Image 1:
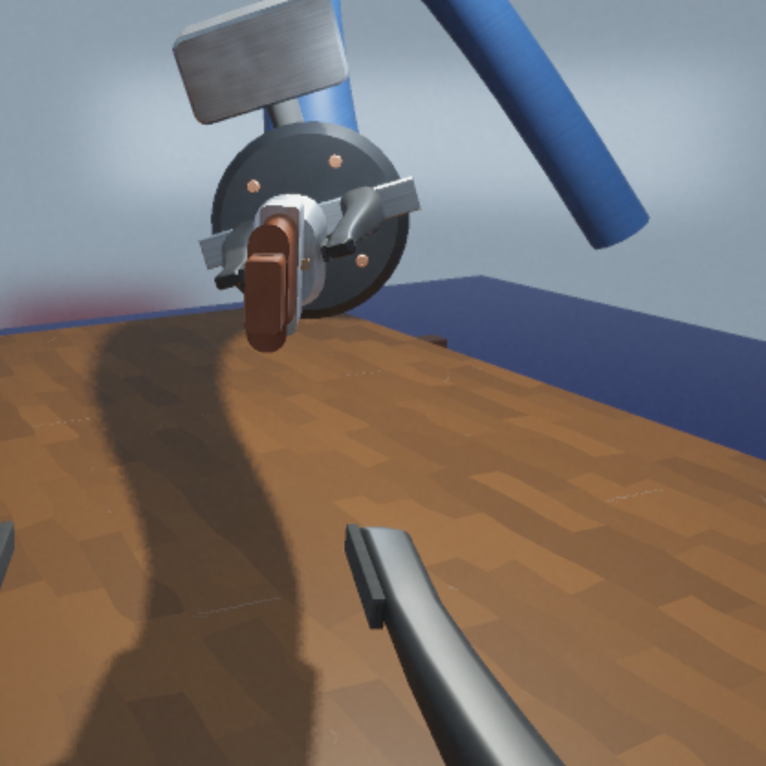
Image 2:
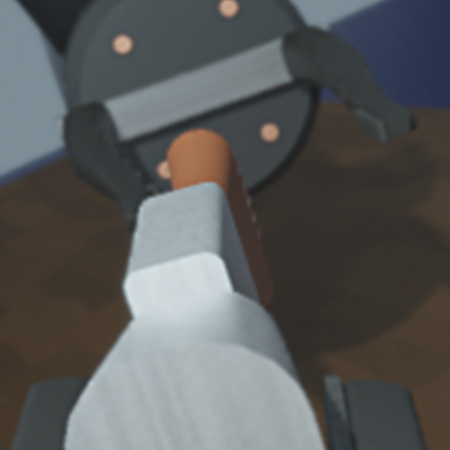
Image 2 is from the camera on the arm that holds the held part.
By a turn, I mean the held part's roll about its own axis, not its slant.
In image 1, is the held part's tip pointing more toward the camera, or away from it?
Toward
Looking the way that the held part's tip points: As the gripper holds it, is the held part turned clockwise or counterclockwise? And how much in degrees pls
17° counterclockwise
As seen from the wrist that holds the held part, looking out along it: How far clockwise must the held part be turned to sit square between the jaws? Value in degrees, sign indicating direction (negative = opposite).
17
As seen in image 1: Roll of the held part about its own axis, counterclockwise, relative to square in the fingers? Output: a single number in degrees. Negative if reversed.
-17
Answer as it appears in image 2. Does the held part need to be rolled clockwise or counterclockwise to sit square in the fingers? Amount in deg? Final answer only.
17° clockwise
